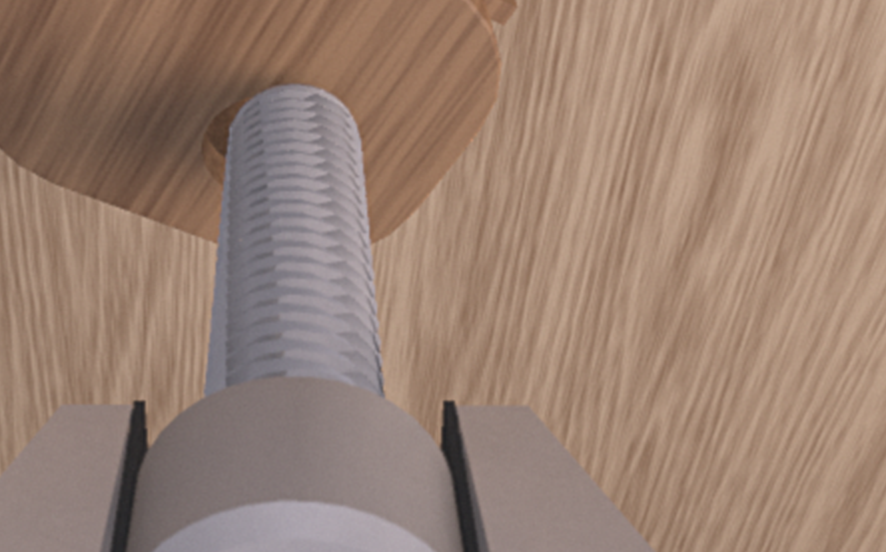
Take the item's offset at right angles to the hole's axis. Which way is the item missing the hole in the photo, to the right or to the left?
It's missing it to the right.
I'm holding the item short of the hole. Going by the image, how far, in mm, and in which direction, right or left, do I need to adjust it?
3 mm, left
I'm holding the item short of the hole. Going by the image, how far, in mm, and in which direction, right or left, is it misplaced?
3 mm, right
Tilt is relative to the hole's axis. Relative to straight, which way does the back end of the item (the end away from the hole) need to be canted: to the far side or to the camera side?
Far side
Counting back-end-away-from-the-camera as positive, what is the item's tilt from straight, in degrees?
-13 degrees
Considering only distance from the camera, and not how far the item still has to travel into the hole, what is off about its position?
It is too close to the camera
